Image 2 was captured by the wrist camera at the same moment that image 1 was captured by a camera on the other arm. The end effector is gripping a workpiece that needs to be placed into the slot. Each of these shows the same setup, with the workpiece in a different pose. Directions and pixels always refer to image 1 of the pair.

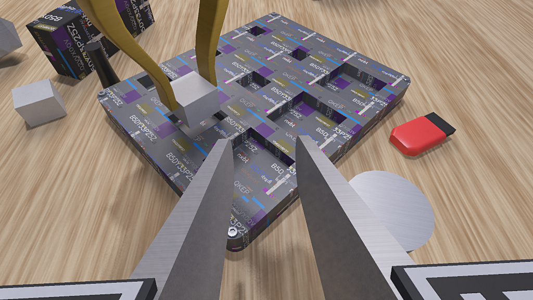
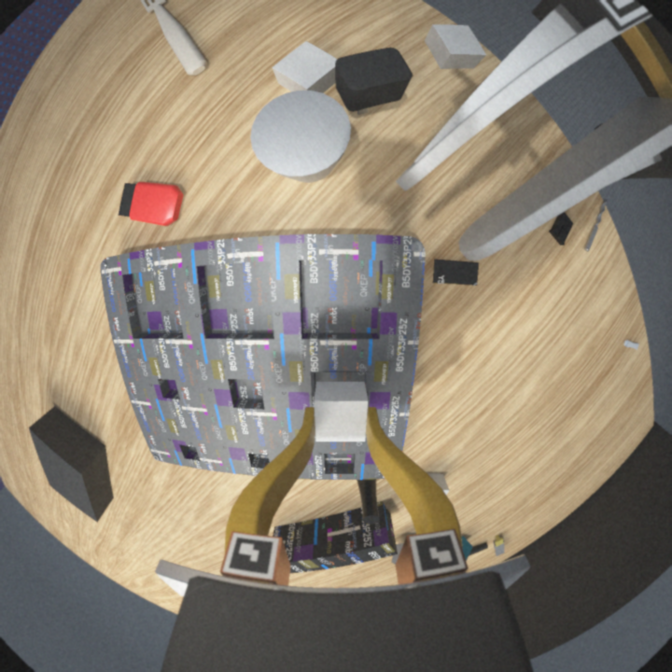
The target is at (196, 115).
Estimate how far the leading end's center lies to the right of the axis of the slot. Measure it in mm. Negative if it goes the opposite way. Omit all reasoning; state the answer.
0.0
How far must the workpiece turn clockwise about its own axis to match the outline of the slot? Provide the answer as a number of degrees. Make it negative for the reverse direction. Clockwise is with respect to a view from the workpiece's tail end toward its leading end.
0
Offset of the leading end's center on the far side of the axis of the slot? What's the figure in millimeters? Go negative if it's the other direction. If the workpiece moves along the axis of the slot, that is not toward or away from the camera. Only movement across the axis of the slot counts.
0.0
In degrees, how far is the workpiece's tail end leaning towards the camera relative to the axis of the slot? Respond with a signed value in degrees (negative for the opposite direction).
0
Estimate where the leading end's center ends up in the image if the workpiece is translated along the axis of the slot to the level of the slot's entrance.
(196, 115)

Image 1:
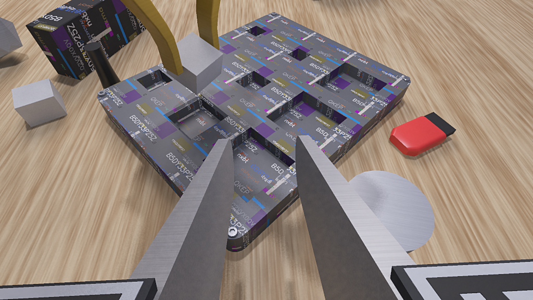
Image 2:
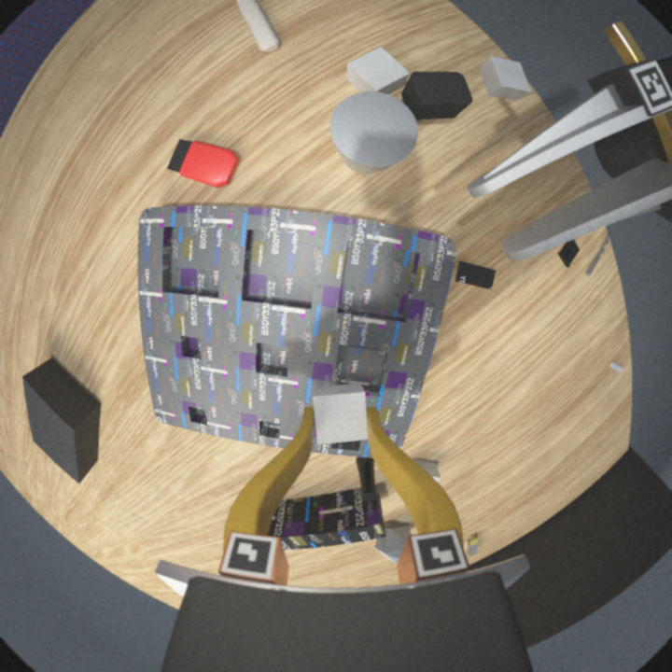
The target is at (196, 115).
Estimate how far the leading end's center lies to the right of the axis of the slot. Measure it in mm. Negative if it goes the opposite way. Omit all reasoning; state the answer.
6.3
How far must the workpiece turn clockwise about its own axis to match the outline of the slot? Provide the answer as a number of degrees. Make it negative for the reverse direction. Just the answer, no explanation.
12
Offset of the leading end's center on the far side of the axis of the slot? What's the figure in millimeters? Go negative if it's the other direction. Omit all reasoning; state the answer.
18.8
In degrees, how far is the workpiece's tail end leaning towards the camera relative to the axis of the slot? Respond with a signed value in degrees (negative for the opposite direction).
15
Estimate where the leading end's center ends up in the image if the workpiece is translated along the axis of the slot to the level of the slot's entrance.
(200, 98)

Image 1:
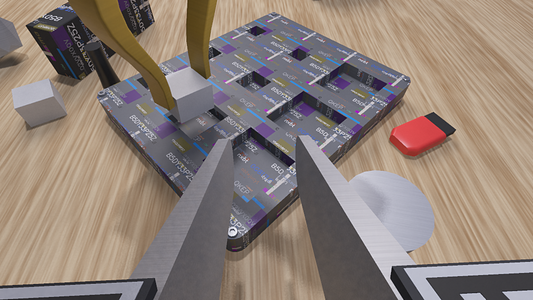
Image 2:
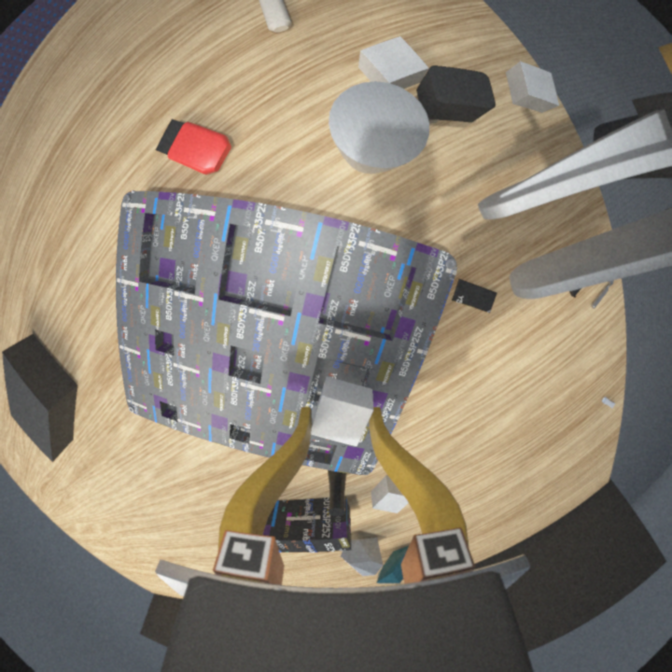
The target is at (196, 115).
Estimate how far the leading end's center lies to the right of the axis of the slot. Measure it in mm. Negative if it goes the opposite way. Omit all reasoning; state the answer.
-4.1
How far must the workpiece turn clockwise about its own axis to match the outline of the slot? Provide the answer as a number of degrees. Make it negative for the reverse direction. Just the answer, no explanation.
-2
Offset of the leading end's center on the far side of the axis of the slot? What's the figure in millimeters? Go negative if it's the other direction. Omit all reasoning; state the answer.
1.7
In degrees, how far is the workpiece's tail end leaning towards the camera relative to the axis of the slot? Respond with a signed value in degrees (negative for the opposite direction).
-2
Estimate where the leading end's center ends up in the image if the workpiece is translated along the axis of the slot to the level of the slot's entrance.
(190, 115)

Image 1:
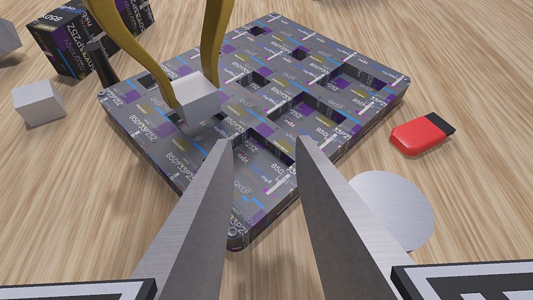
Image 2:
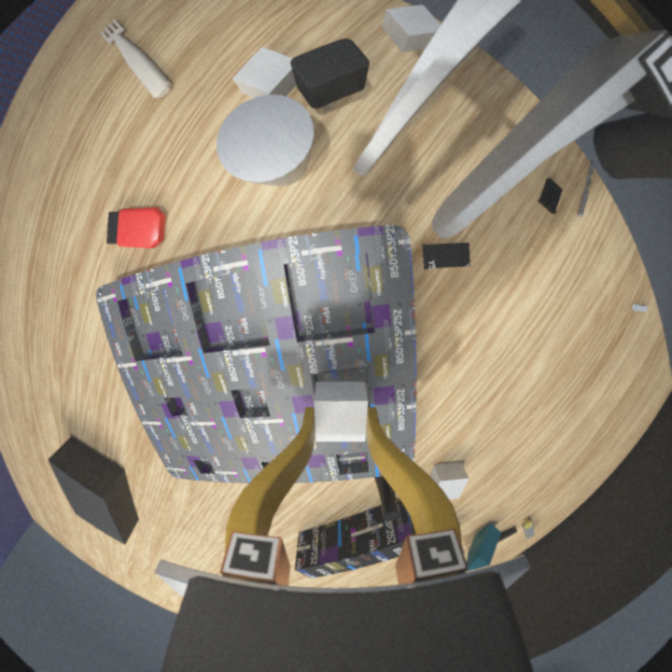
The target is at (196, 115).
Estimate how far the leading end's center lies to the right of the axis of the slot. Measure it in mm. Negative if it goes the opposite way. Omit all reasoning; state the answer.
1.4
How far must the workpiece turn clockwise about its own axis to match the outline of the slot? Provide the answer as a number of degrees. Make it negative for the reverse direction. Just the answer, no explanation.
-7
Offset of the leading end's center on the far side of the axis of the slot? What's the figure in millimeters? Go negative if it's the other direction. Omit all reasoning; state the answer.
2.3
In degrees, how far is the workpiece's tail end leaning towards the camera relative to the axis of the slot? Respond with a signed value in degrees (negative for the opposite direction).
0
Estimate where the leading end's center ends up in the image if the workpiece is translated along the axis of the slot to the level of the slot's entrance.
(197, 113)

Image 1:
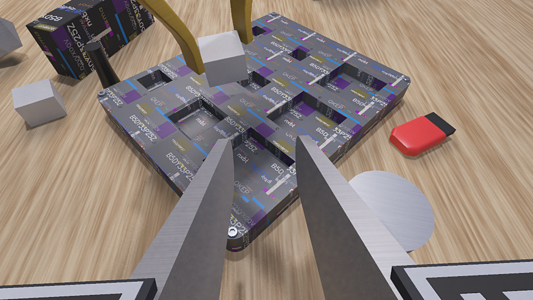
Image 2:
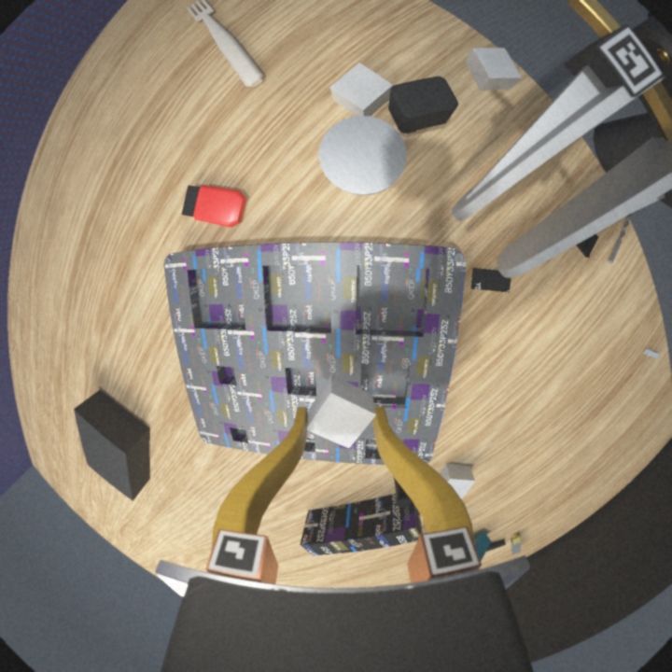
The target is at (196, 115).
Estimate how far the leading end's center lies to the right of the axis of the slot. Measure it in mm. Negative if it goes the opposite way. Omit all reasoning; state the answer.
28.2
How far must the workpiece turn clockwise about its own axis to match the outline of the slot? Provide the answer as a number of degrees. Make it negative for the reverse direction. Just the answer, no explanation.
-30
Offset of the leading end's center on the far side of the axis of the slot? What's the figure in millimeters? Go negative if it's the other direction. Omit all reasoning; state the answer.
10.9
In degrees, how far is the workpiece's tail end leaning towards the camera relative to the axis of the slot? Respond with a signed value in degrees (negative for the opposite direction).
4
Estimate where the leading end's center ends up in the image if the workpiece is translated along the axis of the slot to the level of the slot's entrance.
(229, 101)
